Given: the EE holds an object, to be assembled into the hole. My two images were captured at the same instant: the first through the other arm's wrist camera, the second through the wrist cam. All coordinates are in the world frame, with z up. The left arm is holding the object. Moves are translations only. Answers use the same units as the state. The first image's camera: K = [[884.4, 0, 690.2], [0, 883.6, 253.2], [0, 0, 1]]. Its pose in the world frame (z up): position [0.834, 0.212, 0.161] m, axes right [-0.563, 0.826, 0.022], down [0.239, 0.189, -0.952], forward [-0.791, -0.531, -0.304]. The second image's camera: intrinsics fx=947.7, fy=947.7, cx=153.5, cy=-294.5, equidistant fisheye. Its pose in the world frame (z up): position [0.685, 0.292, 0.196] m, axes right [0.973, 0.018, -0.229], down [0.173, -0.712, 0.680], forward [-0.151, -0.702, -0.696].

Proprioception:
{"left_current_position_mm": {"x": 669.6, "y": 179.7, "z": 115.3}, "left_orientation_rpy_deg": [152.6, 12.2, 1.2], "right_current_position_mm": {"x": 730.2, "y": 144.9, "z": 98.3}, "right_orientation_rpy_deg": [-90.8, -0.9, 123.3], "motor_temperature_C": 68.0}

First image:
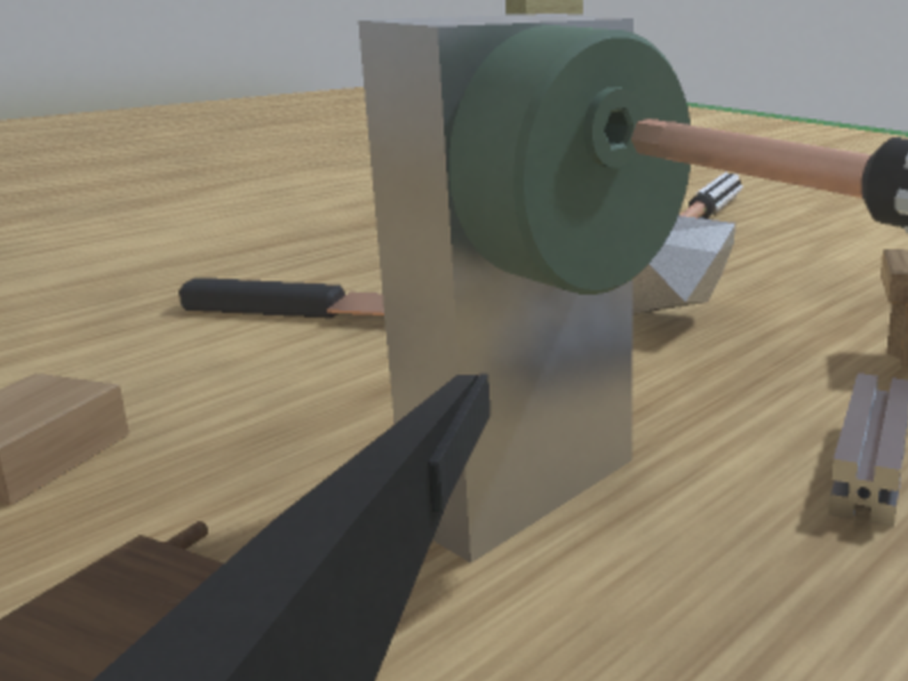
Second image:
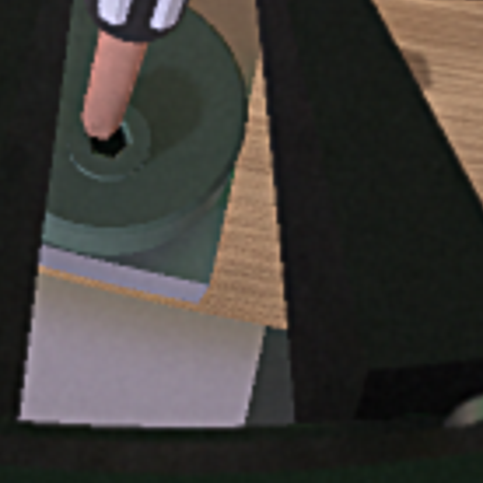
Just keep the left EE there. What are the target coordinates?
{"x": 669.6, "y": 179.7, "z": 115.3}

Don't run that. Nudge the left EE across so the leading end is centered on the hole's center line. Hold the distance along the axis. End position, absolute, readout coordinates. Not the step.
{"x": 672.0, "y": 179.6, "z": 116.8}
